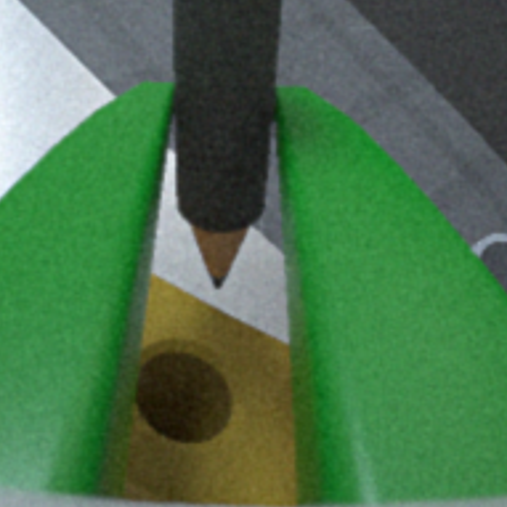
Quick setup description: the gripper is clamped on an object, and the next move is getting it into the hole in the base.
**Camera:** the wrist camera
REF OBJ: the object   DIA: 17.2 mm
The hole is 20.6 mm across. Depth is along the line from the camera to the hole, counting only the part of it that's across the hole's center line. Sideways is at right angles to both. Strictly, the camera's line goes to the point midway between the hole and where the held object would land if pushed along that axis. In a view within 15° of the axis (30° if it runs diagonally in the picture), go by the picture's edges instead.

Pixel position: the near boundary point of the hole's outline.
(159, 428)
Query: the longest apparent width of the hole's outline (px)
106 px
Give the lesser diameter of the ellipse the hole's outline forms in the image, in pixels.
87 px
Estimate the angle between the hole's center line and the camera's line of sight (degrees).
33°
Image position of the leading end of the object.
(217, 286)
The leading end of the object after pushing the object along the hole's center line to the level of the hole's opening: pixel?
(214, 291)
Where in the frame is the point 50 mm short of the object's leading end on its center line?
(224, 93)
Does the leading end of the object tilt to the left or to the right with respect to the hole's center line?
right
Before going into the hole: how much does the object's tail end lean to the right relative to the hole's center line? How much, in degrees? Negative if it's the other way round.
-20
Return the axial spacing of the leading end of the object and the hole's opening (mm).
1.8 mm
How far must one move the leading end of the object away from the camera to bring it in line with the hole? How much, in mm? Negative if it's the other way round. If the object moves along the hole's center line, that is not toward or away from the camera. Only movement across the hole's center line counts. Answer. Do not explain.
-25.9
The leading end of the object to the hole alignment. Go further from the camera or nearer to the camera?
nearer
